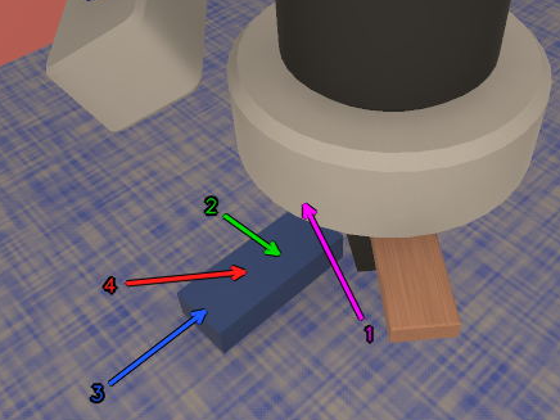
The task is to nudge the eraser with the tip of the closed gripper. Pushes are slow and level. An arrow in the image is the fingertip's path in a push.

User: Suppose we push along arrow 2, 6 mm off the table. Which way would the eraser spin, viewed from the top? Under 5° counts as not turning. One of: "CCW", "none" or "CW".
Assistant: CW
